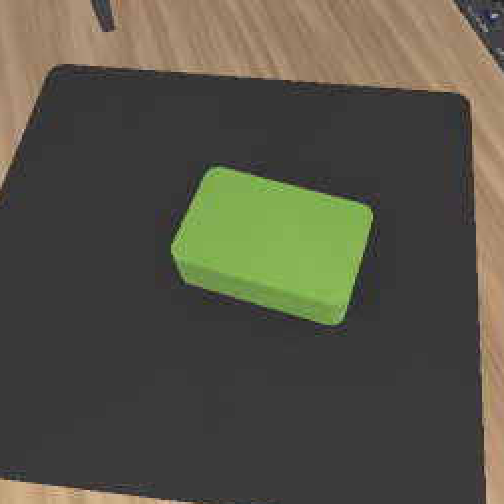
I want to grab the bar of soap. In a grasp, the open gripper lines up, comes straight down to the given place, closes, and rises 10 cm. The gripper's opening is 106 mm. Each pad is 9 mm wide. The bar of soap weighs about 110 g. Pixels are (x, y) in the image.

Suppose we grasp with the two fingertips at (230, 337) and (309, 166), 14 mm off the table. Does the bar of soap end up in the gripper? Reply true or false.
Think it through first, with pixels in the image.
Way in: clear.
The fingers overlap it by 12 mm from their tips.
Width at the pads: 57 mm
Once gripped, the pads press on it head-on.
Weight: about 110 g
Center of mass: (274, 244), 1 mm horizontally from the middle of where it's gripped
The pads can hold that.
Answer: true
